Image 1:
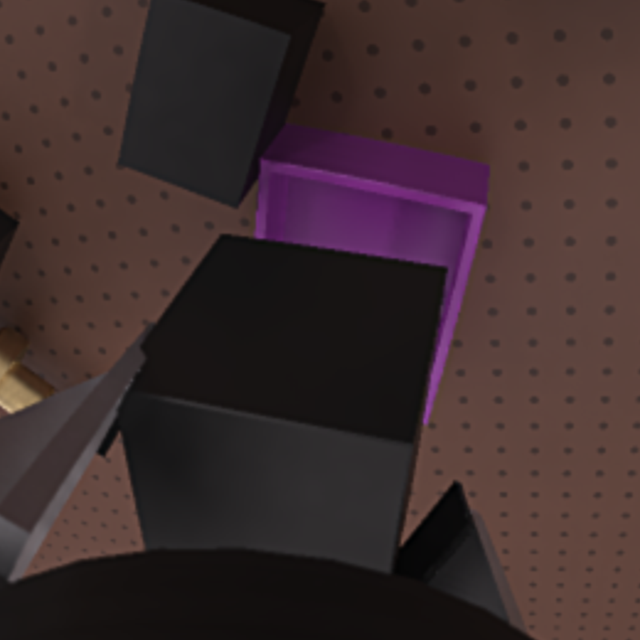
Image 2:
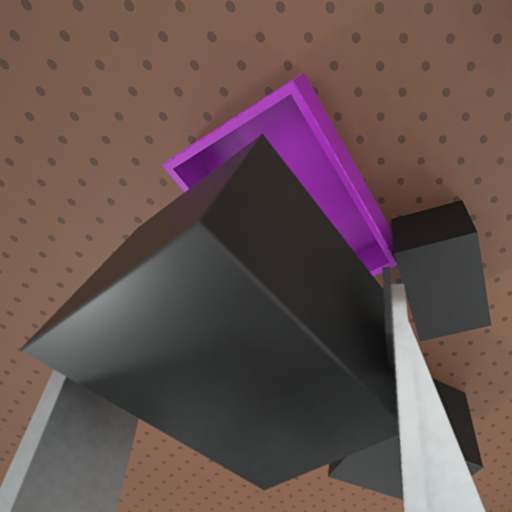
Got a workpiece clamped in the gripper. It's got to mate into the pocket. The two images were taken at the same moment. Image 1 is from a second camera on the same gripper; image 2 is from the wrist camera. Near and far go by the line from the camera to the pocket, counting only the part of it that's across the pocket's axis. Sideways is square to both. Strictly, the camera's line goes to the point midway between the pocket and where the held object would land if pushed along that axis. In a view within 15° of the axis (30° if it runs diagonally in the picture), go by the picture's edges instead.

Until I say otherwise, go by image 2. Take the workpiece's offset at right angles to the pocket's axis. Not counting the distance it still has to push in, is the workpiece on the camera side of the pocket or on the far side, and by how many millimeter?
On the far side, 1.6 mm.

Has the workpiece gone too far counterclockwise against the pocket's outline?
Yes

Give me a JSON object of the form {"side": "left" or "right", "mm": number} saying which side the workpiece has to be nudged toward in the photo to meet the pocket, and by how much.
{"side": "left", "mm": 2.4}

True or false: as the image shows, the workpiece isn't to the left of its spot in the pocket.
True

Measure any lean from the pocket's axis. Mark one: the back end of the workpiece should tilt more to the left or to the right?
left

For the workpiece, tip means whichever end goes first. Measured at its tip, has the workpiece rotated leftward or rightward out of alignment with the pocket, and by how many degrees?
Leftward, 2°

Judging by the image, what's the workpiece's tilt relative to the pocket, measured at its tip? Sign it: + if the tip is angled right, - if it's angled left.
-2°

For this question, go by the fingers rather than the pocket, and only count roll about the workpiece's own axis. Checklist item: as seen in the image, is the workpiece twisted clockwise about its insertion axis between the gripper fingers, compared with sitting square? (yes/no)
No
